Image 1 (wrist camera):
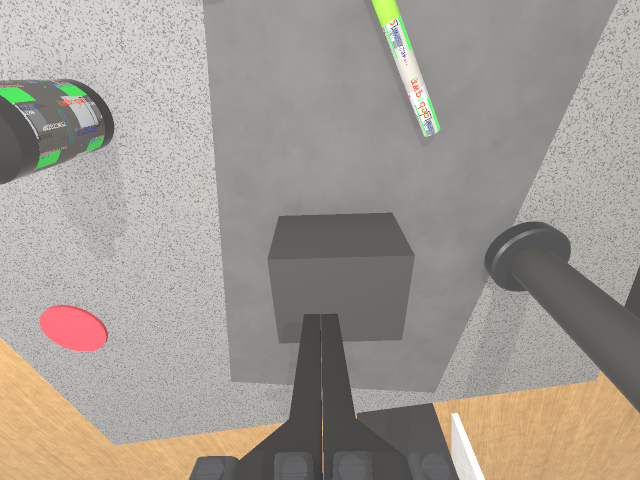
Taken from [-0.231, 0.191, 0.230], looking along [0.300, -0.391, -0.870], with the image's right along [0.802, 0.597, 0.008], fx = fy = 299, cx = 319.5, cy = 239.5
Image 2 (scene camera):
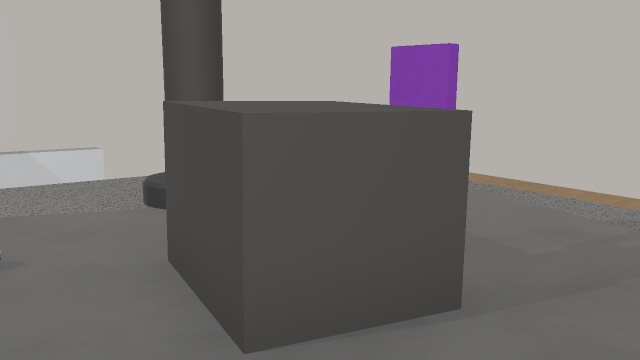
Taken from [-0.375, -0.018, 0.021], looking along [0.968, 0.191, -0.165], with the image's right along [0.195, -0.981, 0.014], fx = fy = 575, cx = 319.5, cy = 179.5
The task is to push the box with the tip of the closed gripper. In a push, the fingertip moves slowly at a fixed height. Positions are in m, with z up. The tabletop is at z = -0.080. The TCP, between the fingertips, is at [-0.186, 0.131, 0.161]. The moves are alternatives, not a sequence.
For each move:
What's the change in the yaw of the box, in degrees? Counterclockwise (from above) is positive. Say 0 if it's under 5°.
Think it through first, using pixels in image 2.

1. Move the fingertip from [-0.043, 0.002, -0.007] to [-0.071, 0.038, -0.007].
Center of mass: [298, 195]
Path: [398, 133] to [329, 136]
Looking along the push, its line passes 0.015 m right of the center of mass.
Pushing on the right turns it counterclockwise.
Answer: 7

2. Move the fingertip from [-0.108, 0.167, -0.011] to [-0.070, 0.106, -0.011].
Center of mass: [298, 195]
Path: [70, 142] to [210, 139]
Looking along the push, its line passes 0.055 m left of the center of mass.
Pushing on the left turns it clockwise.
Answer: -17

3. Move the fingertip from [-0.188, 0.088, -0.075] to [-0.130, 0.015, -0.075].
Center of mass: [298, 195]
Path: [138, 338] to [353, 299]
Looking along the push, its line passes 0.045 m right of the center of mass.
Pushing on the right turns it counterclockwise.
Answer: 30

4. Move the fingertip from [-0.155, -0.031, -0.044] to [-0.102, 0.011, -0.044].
Center of mass: [298, 195]
Path: [464, 256] to [369, 218]
Looking along the push, its line passes 0.026 m right of the center of mass.
Pushing on the right turns it counterclockwise.
Answer: 14
